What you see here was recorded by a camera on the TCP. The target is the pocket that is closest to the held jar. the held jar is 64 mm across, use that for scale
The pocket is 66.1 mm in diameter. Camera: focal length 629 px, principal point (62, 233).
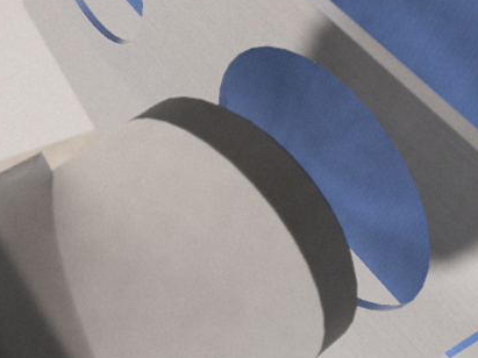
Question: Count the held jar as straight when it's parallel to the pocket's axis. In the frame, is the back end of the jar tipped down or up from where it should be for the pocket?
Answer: down
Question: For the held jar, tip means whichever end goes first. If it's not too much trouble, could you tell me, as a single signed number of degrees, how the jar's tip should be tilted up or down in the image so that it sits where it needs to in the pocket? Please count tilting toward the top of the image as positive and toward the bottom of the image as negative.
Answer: -6°
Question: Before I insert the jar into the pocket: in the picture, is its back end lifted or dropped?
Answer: Dropped
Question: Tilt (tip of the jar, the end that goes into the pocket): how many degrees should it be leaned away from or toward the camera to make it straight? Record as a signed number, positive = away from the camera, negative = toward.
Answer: -8°
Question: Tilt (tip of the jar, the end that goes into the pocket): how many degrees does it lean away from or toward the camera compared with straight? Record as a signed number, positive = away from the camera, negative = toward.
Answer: 8°
